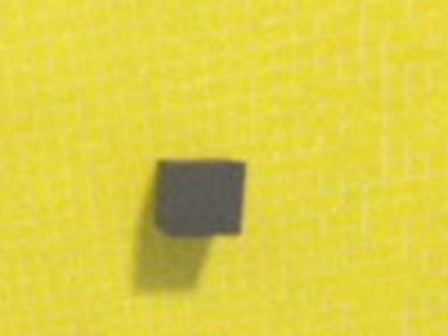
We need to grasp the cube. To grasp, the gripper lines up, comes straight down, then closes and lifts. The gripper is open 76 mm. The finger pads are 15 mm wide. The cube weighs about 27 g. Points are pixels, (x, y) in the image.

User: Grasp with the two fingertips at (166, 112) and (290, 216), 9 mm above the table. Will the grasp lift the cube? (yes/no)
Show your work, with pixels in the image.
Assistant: Way in: clear.
The fingers overlap it by 22 mm from their tips.
They meet a corner or a slope.
That's too steep for friction to hold.
Answer: no
